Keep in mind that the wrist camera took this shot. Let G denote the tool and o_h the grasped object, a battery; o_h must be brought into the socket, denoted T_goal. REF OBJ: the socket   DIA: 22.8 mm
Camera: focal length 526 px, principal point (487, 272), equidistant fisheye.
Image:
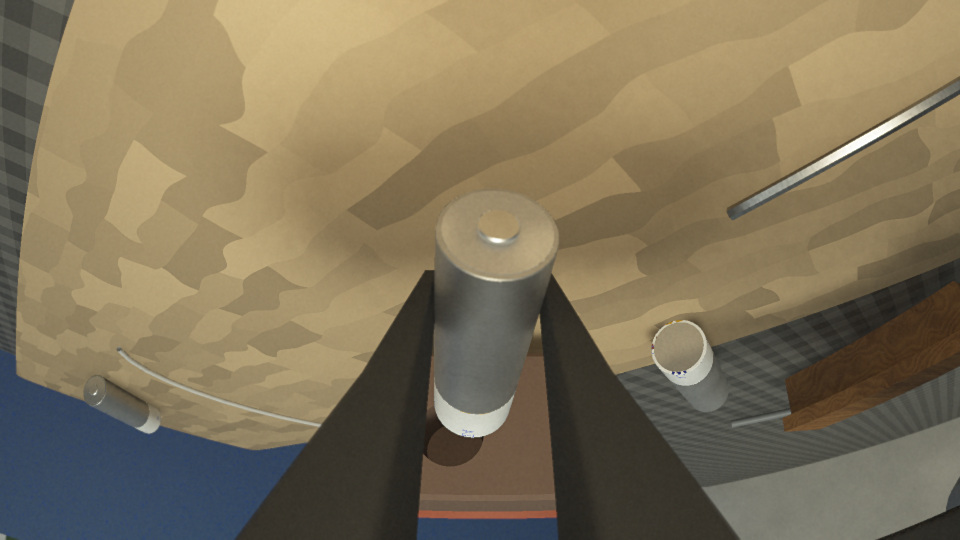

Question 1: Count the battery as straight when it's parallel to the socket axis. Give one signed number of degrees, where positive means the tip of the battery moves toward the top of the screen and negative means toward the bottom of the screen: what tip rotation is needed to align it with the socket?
8
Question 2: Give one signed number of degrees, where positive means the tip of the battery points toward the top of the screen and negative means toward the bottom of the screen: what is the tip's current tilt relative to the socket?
-8
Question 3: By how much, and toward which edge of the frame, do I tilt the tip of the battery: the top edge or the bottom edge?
8° toward the top edge
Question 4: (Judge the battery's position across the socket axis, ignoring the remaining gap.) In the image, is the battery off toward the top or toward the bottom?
Top
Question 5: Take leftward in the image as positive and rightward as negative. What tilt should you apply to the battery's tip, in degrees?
-5°
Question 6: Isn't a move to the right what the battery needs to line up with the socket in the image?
No
